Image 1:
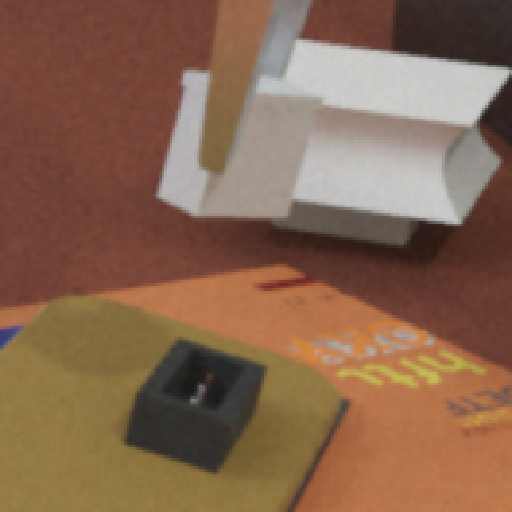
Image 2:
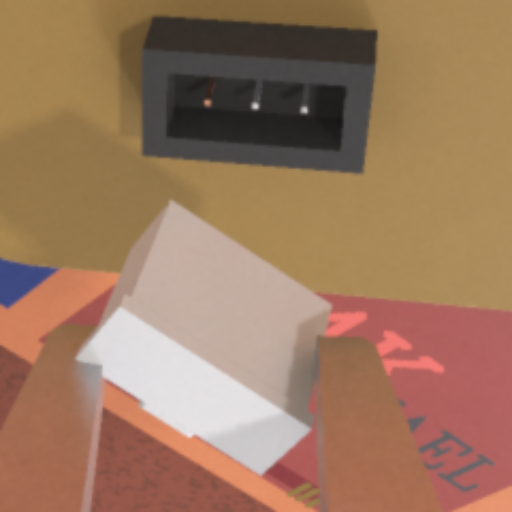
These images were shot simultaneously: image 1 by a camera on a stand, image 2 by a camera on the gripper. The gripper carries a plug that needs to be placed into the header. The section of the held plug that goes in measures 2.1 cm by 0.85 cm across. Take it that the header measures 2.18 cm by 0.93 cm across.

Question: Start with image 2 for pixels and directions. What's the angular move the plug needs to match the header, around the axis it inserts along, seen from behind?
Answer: 31 degrees counterclockwise
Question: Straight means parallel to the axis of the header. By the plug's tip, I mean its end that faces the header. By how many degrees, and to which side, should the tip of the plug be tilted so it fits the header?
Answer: 5° to the left
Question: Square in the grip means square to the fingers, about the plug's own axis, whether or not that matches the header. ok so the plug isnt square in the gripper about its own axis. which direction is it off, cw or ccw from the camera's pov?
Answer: cw
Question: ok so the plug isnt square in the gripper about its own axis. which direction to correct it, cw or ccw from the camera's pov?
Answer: ccw
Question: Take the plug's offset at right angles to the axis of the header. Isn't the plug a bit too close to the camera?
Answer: No
